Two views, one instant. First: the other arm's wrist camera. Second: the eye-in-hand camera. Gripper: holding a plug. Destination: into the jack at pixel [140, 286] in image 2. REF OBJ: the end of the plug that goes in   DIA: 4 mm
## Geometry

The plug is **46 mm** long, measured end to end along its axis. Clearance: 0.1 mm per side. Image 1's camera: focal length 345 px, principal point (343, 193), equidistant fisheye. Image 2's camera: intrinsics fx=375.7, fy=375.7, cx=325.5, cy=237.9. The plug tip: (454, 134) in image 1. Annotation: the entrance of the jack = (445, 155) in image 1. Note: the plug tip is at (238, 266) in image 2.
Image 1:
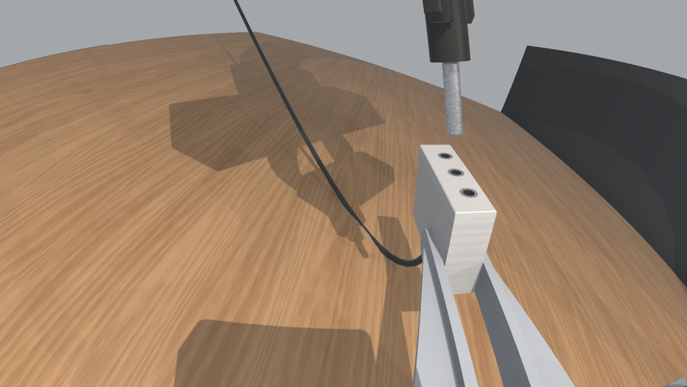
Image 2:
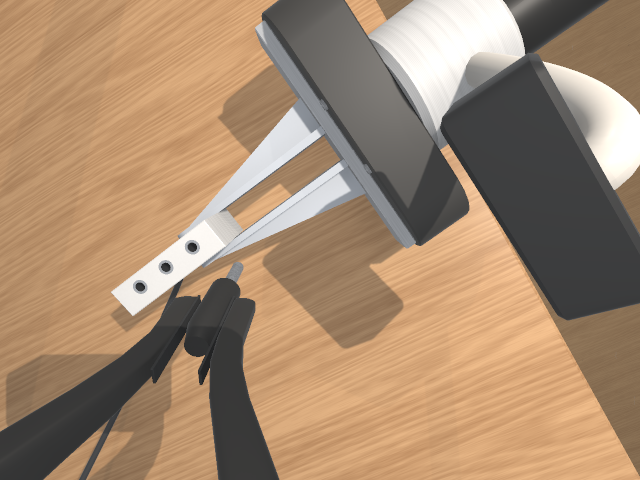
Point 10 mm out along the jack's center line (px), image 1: (447, 133)
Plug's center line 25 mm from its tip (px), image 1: (447, 31)
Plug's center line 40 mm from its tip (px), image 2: (203, 333)
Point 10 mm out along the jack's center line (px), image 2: (128, 295)
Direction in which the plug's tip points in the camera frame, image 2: [0.01, -0.37, 0.93]
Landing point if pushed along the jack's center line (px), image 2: (253, 247)
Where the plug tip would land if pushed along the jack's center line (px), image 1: (440, 232)

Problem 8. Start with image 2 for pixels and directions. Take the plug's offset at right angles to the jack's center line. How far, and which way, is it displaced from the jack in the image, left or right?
51.2 mm right

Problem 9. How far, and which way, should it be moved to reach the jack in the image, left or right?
51.2 mm left

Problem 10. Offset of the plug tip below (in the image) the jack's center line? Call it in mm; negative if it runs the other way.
-18.3

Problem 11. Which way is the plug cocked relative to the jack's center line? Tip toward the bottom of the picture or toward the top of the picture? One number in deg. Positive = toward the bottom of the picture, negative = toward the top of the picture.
-9

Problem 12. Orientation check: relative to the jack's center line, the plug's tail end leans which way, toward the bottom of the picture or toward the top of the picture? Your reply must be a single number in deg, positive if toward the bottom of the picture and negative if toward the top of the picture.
9
